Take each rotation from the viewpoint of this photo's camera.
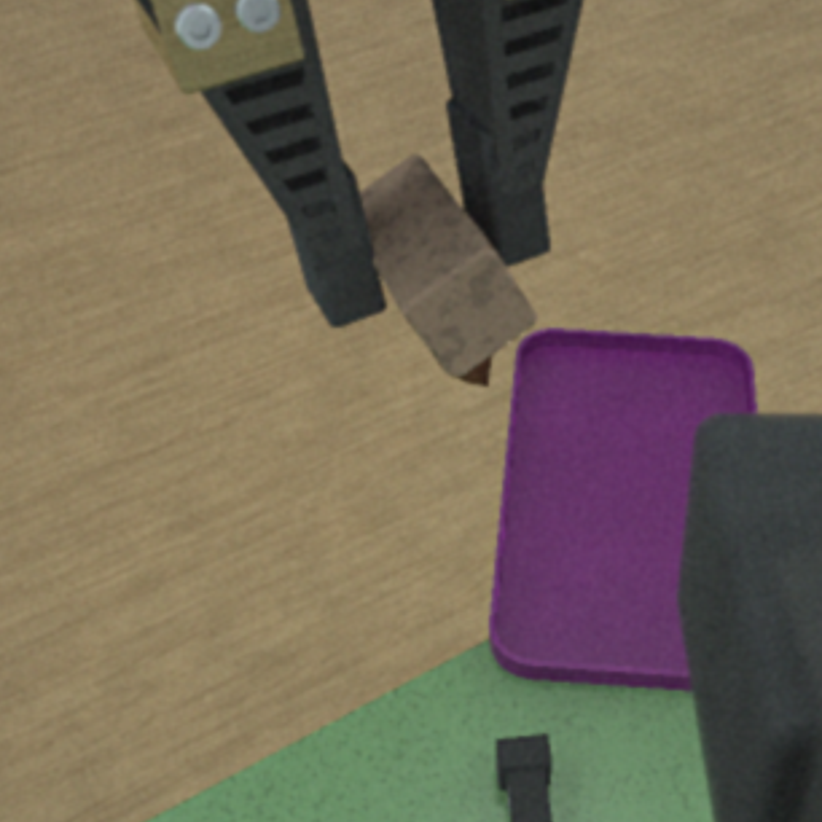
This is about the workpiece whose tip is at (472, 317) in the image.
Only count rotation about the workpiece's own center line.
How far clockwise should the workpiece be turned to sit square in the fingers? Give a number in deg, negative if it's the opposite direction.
20
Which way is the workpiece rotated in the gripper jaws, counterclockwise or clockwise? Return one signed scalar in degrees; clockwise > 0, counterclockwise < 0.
-20
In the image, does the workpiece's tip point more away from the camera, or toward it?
toward
